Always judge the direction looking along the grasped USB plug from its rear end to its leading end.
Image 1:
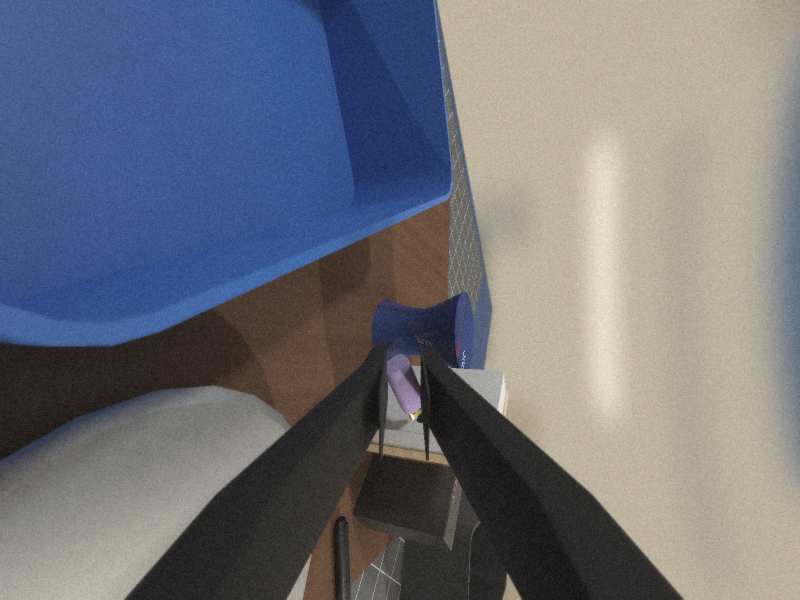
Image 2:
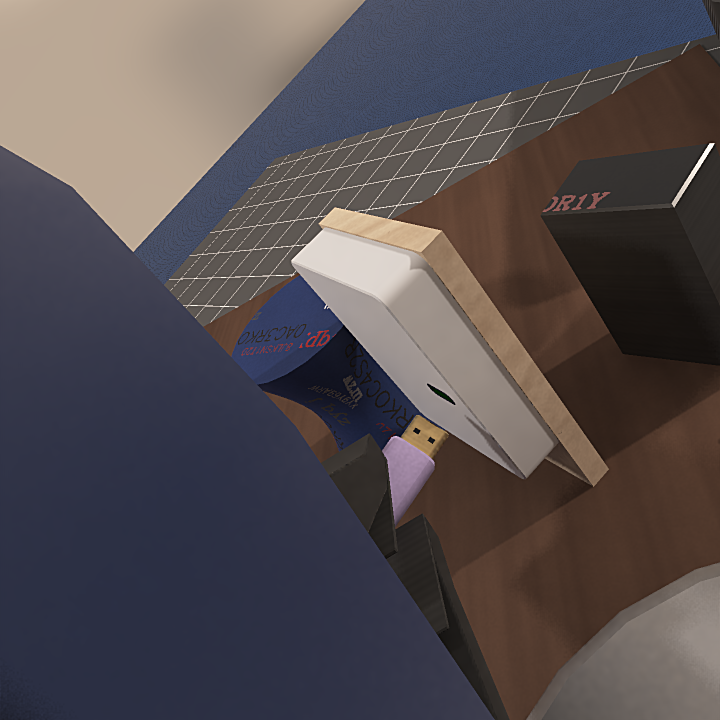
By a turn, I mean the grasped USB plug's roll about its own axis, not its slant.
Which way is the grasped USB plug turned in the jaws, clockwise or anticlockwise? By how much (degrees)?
anticlockwise, 33.1°
